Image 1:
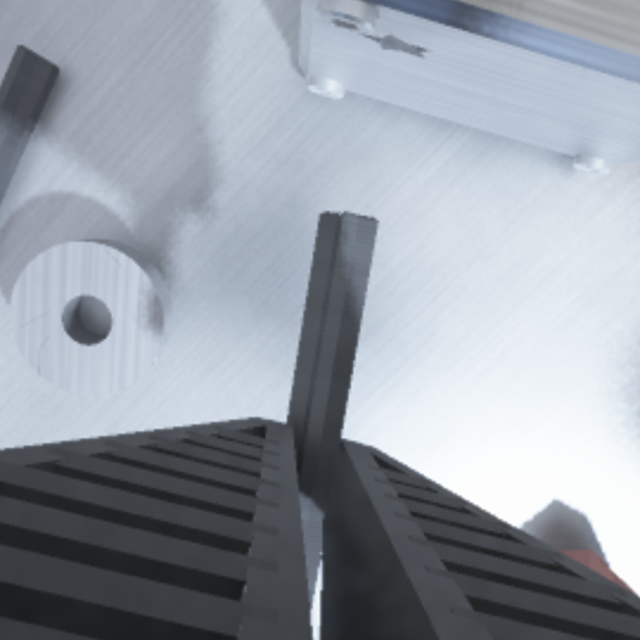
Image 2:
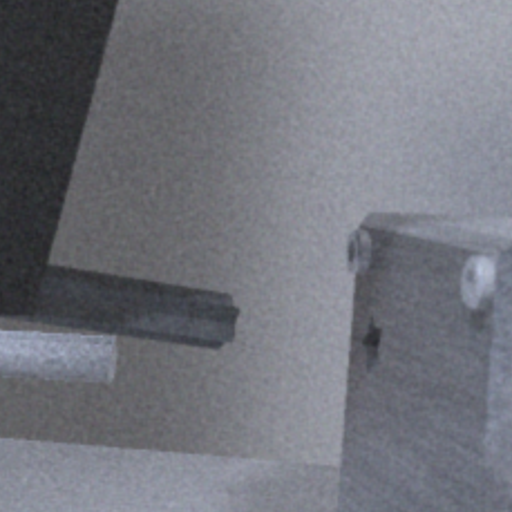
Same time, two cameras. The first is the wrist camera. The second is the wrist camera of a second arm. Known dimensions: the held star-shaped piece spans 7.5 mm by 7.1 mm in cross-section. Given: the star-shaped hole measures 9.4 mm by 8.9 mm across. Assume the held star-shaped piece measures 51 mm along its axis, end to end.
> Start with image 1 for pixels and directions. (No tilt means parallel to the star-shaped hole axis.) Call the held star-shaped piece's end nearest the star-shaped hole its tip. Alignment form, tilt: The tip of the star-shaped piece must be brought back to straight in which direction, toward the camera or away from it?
The tip must be brought back 8° toward the camera.

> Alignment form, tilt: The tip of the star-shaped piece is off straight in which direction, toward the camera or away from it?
The tip is off straight by 8° away from the camera.

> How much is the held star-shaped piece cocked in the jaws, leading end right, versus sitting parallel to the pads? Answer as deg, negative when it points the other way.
-5

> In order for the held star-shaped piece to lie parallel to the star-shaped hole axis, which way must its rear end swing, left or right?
Left

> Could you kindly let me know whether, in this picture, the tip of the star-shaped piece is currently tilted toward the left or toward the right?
The tip is tilted toward the left.

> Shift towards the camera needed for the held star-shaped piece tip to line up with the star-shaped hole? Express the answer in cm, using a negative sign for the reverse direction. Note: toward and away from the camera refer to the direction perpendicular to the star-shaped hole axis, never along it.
-0.3

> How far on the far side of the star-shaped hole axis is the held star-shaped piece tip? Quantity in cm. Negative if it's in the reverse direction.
-0.3
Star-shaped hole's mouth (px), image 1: (398, 45)
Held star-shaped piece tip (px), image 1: (351, 215)
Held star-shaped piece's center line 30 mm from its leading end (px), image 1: (312, 454)
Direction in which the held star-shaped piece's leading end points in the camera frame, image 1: [0.16, -0.97, -0.16]
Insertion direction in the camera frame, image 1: [0.26, -0.92, -0.29]
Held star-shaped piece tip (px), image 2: (230, 323)
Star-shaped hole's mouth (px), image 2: (372, 345)
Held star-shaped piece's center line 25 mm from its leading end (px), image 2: (46, 294)
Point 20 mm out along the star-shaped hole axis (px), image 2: (229, 344)
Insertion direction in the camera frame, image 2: [0.91, 0.11, 0.40]
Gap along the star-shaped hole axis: 2.0 cm
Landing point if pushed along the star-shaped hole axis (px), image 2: (373, 325)
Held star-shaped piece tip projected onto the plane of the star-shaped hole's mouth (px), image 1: (398, 40)
